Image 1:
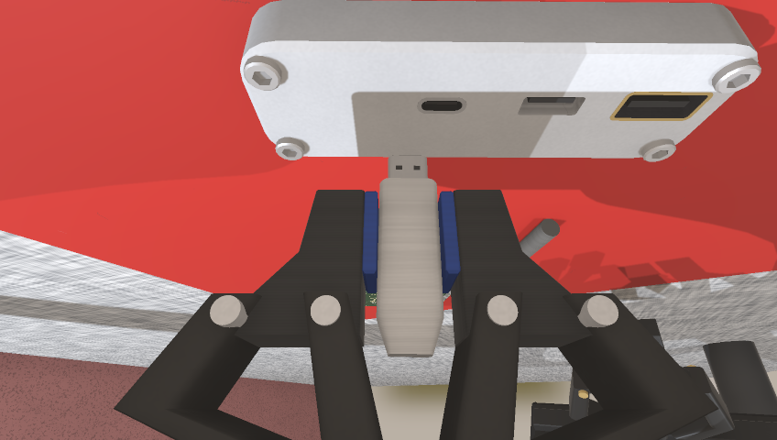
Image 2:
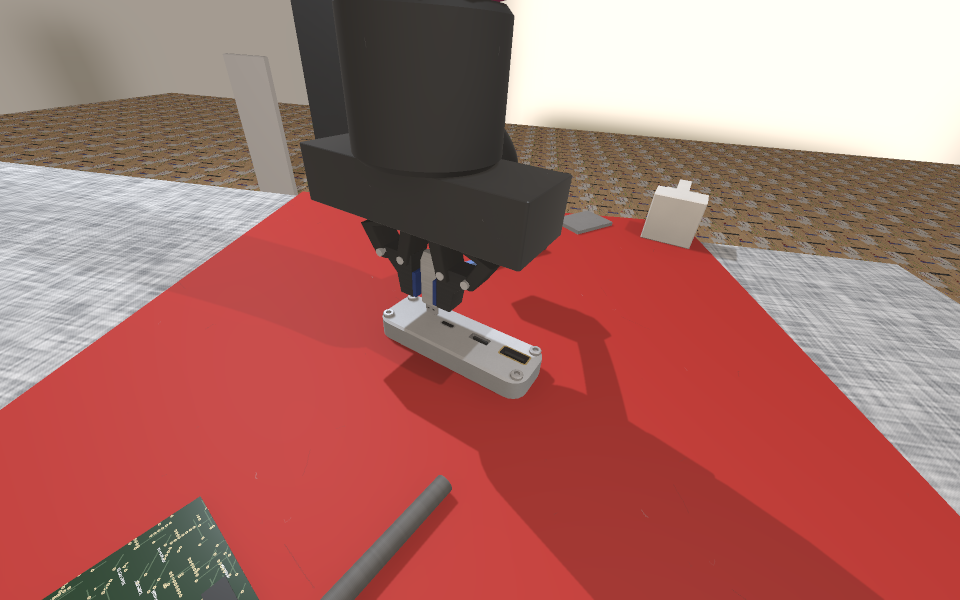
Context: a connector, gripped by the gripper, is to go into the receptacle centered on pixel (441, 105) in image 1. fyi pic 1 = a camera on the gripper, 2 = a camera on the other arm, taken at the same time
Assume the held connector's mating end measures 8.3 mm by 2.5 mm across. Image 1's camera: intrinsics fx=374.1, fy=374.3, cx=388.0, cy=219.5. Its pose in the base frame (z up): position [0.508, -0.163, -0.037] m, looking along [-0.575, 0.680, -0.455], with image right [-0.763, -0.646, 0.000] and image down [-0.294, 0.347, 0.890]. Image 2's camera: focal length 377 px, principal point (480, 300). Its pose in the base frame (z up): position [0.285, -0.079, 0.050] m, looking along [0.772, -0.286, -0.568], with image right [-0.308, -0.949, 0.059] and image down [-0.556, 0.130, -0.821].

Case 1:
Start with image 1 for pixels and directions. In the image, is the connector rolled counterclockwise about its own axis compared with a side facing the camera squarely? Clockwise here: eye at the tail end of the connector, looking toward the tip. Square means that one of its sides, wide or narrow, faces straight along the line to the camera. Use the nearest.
no

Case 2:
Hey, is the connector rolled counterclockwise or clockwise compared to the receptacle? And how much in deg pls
counterclockwise, 0.4°

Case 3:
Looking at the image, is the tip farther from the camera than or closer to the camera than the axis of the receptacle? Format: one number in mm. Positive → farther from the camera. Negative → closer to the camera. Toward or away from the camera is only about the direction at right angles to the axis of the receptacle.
+5

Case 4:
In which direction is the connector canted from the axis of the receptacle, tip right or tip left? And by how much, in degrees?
right, 0.7°
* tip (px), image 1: (407, 158)
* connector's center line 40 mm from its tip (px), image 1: (410, 355)
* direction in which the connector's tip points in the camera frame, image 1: [0.01, -0.89, 0.45]
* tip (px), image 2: (432, 312)
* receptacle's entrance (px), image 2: (447, 324)
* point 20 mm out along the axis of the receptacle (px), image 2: (448, 297)
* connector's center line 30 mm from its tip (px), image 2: (431, 268)
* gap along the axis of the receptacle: 9 mm
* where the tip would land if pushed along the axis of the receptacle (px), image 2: (432, 324)
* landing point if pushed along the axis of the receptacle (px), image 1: (406, 123)
